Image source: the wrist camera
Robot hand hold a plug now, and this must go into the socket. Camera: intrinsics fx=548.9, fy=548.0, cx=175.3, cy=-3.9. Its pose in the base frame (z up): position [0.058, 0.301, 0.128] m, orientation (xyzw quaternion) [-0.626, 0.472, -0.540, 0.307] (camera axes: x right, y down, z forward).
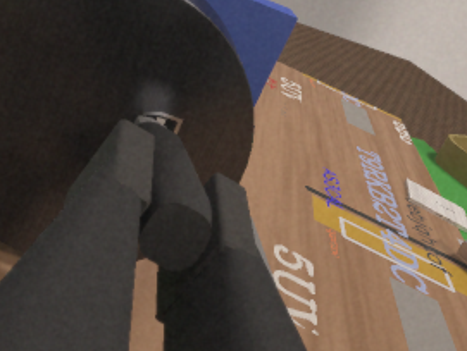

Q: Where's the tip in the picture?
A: [144, 132]
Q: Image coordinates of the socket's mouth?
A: [156, 131]
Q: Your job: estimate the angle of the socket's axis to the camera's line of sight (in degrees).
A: 29 deg
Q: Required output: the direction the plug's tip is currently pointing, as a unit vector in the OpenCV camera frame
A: [-0.16, -0.11, 0.98]
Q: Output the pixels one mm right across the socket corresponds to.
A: 4.1
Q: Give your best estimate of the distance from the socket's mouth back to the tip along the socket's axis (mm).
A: 2.5 mm
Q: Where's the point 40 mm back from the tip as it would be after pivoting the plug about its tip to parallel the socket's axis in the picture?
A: [138, 249]
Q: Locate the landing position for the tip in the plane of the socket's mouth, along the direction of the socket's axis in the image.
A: [144, 127]
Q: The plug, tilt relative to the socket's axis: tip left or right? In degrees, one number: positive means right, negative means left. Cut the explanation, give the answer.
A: -7
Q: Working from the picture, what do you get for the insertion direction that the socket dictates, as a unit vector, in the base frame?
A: [1.00, 0.00, 0.00]
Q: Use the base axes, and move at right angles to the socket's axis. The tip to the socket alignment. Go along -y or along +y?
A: -y
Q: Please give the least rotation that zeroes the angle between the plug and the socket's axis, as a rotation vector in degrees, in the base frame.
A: [0, -11, -4]
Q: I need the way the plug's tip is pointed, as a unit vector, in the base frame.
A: [0.98, 0.06, -0.19]
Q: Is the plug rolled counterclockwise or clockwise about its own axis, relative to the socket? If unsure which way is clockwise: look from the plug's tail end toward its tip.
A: clockwise
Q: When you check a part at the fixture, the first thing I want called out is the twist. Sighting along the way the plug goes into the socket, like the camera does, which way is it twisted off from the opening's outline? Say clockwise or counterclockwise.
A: clockwise
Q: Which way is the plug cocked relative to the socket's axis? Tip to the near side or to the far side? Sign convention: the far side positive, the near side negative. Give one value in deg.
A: 9
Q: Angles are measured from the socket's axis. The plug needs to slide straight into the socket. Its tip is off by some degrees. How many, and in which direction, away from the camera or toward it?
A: 9 degrees, away from the camera.
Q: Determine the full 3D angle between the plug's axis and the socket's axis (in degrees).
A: 11 deg
